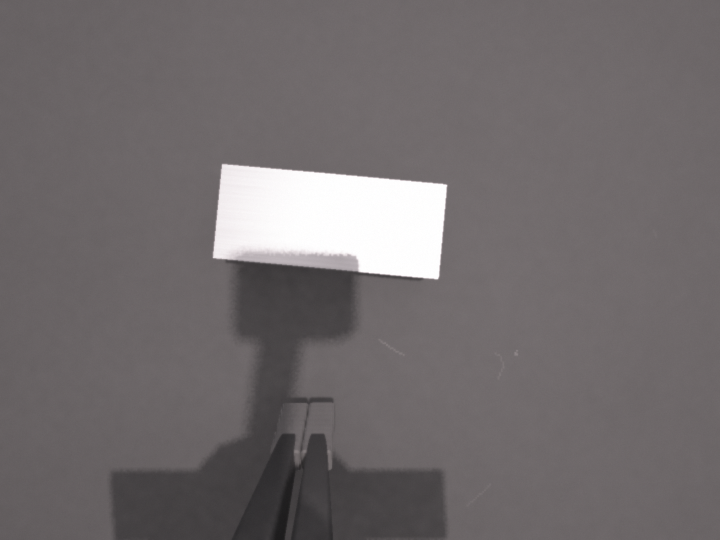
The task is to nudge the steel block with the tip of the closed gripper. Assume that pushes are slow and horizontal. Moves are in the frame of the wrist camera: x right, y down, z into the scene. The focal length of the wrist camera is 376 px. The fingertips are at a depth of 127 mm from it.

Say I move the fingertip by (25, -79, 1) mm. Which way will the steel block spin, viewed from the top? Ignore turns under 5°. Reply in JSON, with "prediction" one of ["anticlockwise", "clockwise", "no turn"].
{"prediction": "anticlockwise"}
